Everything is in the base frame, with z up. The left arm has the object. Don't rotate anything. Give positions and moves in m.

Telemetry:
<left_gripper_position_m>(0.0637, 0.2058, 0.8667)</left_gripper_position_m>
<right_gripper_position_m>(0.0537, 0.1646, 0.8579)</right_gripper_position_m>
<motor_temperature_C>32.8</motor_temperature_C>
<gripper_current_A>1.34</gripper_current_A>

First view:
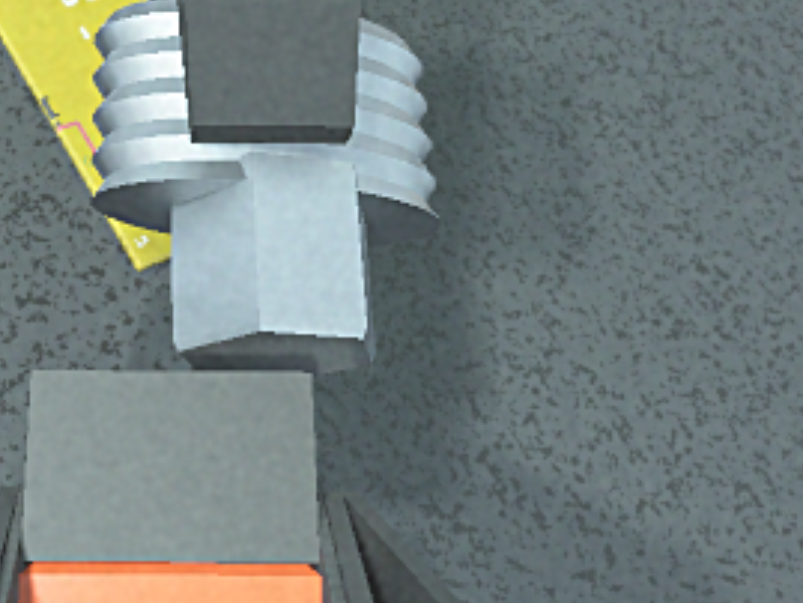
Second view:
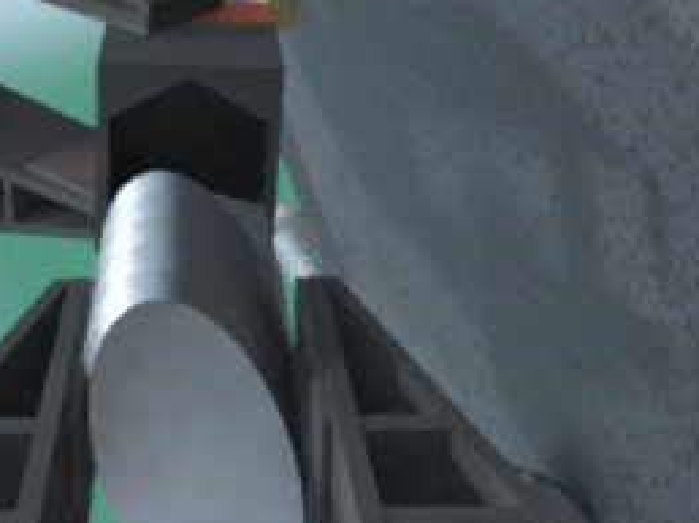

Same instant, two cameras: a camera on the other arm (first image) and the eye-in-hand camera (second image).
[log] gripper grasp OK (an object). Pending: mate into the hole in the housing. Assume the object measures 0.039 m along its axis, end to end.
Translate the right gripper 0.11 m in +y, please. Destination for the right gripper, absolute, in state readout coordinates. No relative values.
(0.0537, 0.2746, 0.8579)

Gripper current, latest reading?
1.34 A
